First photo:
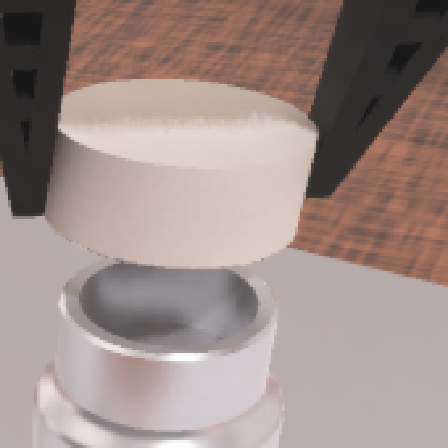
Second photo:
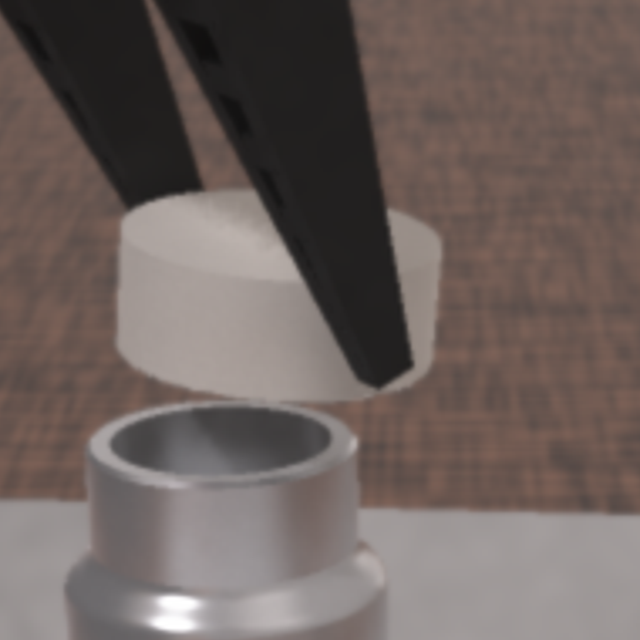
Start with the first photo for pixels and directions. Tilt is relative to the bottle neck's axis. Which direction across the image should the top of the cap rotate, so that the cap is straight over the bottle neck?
Left

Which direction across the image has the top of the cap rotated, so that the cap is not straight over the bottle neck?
Right

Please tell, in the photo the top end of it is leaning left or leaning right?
right

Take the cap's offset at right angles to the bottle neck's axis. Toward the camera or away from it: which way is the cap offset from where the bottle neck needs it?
Away

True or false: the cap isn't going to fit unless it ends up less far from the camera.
True

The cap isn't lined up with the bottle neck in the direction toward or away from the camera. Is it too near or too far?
Too far

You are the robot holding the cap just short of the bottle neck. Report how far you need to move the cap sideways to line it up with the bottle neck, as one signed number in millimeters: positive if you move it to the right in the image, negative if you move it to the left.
+1.3 mm

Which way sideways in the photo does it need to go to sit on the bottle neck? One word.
right

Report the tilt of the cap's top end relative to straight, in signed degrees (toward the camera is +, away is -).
-4°

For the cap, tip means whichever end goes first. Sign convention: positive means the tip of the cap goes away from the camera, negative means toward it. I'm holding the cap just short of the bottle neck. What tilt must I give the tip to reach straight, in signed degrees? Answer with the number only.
4
